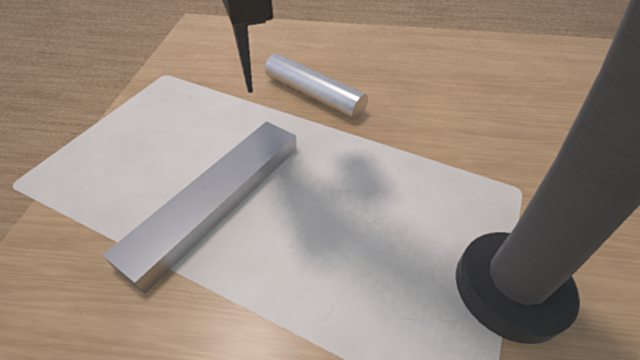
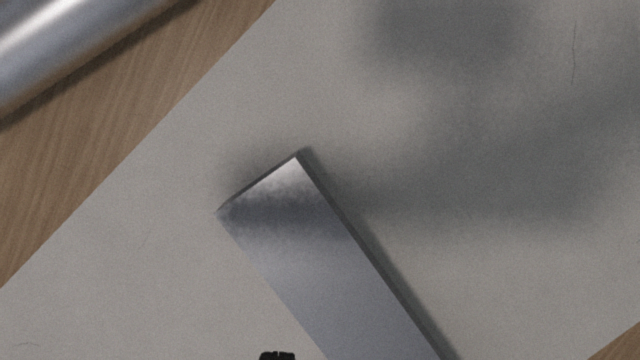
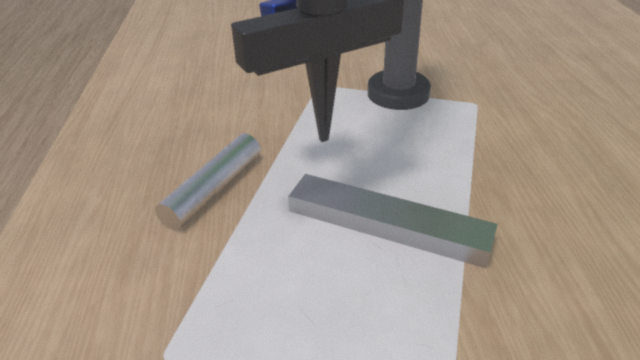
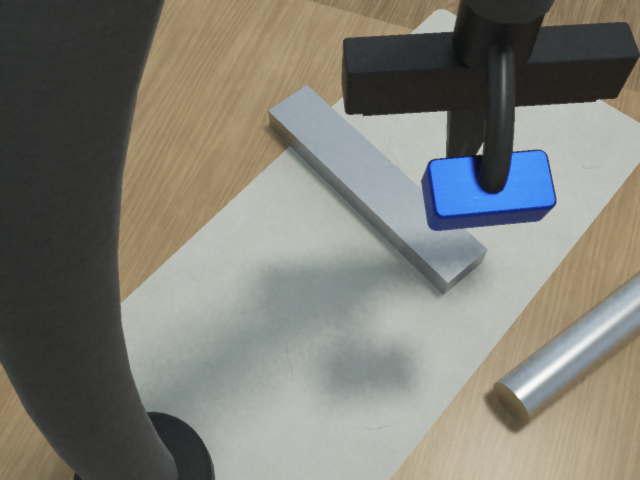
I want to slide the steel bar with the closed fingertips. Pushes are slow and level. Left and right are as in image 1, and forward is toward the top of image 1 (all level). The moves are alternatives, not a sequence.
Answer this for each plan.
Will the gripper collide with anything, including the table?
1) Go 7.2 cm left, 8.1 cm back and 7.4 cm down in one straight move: Yes
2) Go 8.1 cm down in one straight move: Yes
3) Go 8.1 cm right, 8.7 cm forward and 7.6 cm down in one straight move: Yes
